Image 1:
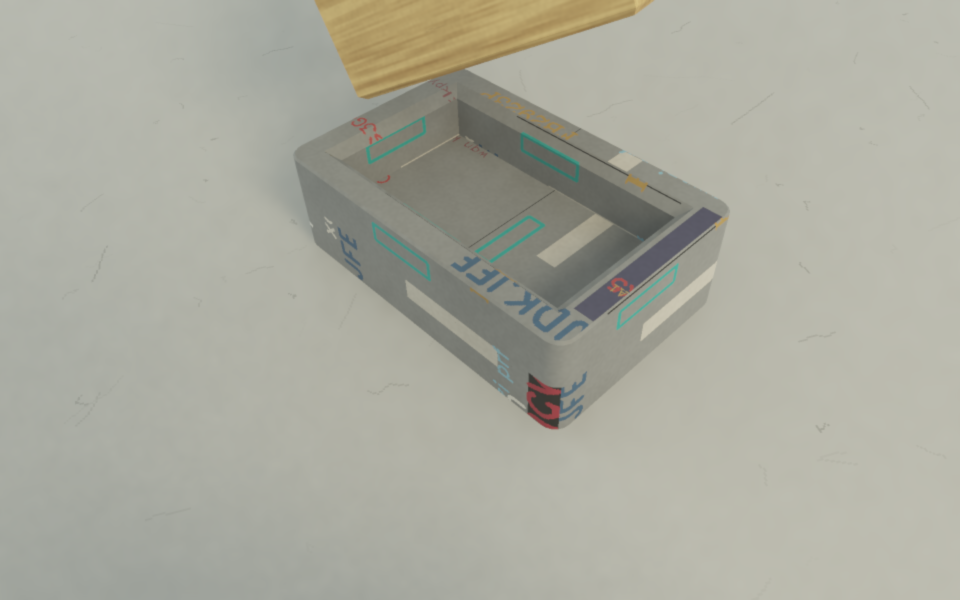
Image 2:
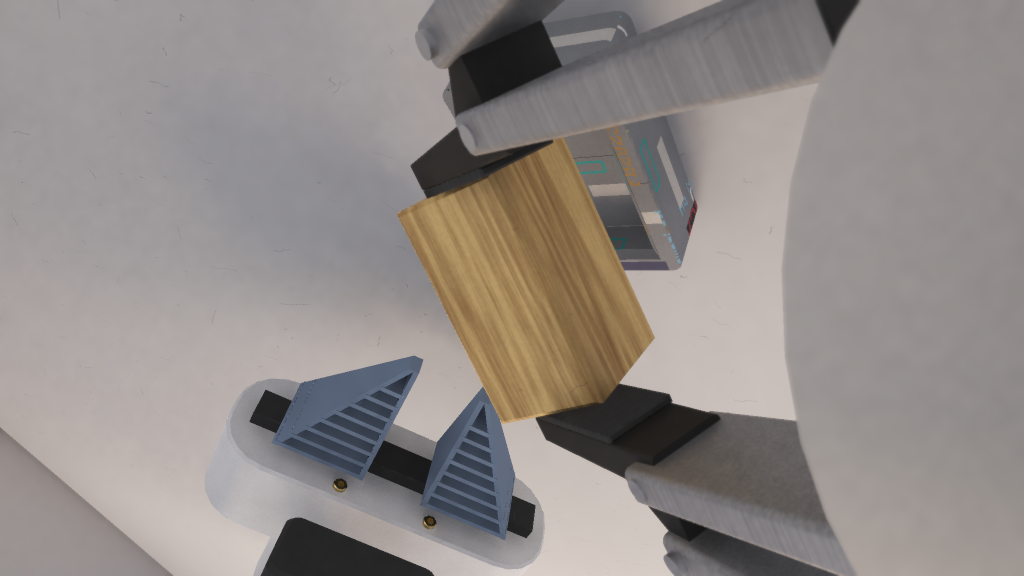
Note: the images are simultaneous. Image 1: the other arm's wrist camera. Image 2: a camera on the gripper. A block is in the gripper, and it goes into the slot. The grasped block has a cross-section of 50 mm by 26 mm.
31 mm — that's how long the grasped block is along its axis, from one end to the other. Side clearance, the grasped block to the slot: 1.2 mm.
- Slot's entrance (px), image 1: (499, 177)
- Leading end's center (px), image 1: (522, 37)
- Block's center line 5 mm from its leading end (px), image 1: (511, 5)
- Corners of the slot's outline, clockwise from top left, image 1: (339, 151), (456, 89), (676, 207), (557, 298)
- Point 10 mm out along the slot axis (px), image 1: (498, 127)
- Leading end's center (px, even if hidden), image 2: (563, 252)
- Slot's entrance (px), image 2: (567, 186)
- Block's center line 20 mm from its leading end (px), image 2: (522, 286)
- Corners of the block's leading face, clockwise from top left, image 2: (478, 174), (561, 136), (651, 333), (565, 355)
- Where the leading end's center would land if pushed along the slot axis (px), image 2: (590, 182)
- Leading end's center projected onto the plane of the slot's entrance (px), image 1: (521, 158)
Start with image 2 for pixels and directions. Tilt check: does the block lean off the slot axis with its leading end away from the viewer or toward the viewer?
Away
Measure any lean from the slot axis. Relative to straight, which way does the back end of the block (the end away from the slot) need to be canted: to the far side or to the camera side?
Far side
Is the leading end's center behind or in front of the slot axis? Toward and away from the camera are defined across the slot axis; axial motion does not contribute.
In front
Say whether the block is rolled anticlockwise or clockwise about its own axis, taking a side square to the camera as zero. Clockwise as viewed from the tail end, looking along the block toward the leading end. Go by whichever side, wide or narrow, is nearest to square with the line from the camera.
Clockwise
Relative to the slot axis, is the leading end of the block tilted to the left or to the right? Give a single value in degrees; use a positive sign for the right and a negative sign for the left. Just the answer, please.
+16
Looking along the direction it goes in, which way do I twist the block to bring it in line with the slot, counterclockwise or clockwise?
Twist it 17° clockwise.
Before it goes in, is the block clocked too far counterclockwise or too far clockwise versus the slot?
counterclockwise
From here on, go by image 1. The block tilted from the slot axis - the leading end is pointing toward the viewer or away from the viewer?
Toward
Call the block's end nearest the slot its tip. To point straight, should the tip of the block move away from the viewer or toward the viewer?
away
